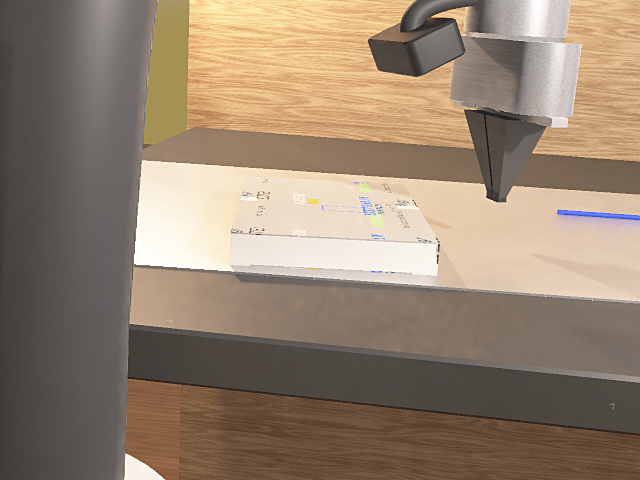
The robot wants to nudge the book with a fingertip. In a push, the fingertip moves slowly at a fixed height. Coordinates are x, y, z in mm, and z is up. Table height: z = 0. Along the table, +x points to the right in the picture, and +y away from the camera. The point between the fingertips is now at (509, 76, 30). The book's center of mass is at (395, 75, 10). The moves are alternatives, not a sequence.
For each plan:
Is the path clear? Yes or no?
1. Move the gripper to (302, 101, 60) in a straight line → Yes
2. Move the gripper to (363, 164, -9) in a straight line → No
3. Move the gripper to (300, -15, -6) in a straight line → No
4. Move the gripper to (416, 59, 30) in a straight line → Yes
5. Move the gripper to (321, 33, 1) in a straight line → No
